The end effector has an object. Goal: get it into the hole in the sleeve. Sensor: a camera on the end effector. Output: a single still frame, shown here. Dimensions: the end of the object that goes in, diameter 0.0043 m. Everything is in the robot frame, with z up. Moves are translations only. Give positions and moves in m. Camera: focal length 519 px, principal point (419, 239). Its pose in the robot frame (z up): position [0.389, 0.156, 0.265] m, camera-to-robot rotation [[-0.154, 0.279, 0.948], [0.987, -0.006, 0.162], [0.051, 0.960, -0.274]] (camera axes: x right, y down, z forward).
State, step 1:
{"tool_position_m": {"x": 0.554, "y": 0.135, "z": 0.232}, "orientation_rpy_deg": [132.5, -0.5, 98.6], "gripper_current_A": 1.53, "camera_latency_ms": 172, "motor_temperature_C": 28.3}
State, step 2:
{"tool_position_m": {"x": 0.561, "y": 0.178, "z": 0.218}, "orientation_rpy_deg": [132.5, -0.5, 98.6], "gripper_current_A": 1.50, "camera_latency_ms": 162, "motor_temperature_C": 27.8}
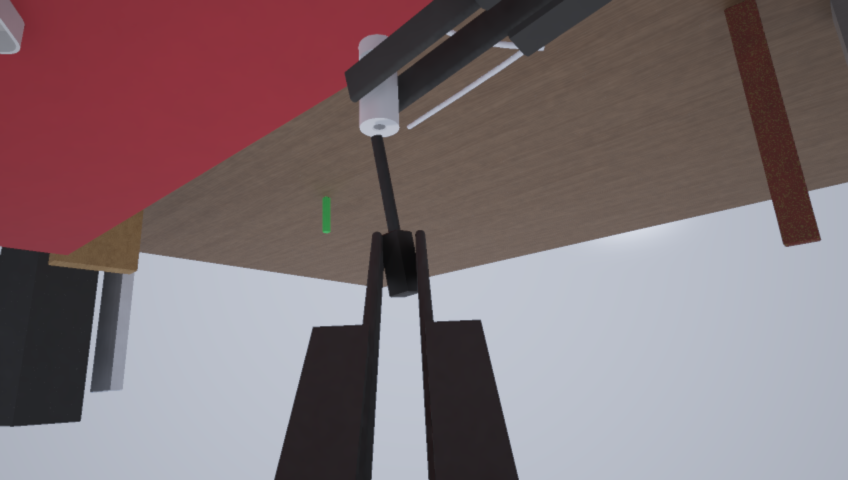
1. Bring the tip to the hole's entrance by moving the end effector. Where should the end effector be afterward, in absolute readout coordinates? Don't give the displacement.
{"x": 0.564, "y": 0.179, "z": 0.213}
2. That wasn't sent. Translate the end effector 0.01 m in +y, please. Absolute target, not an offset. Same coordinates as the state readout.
{"x": 0.561, "y": 0.188, "z": 0.218}
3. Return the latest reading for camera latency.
162 ms
